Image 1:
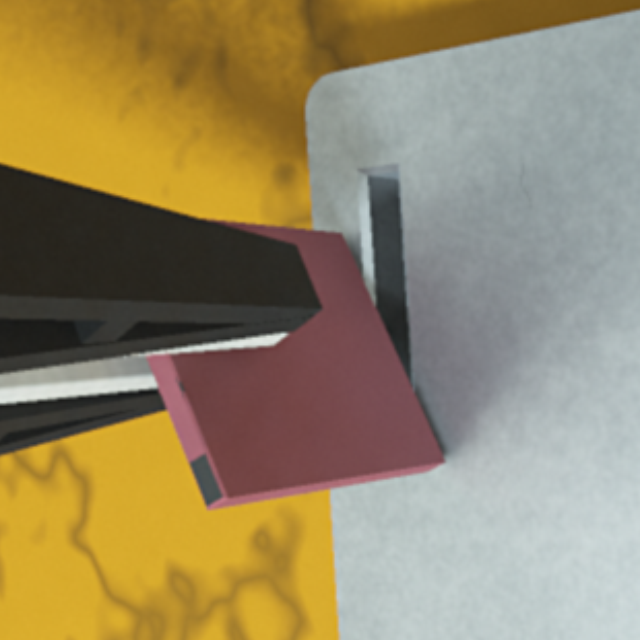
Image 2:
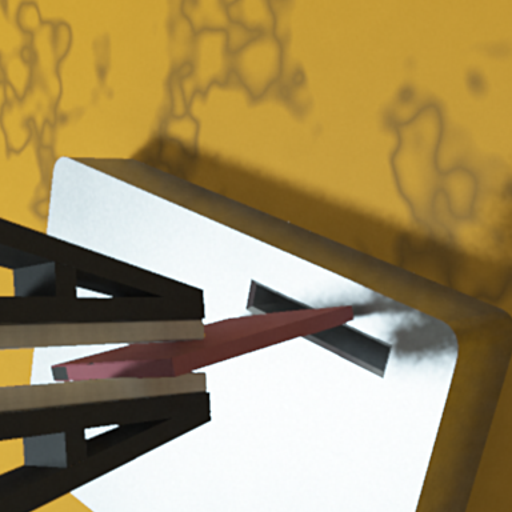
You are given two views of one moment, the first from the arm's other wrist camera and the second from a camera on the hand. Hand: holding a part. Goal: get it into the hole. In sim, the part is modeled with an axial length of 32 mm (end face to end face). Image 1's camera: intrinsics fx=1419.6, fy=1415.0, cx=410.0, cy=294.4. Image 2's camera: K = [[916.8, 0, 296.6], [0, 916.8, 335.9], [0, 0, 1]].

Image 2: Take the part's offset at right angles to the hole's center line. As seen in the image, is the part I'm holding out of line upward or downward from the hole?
upward
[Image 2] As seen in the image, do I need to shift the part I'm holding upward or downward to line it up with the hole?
downward
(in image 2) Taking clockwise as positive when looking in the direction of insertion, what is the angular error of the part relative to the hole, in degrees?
-25°
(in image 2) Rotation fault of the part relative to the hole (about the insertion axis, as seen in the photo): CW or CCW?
CCW
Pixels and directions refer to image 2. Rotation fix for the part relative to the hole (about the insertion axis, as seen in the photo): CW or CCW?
CW
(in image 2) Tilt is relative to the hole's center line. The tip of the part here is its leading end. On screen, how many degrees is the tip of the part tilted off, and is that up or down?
5°, up
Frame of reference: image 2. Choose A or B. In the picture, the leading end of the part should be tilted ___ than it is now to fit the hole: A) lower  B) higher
A
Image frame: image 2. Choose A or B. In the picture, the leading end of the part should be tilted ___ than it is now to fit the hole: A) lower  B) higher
A
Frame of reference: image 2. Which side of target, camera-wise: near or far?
Far.
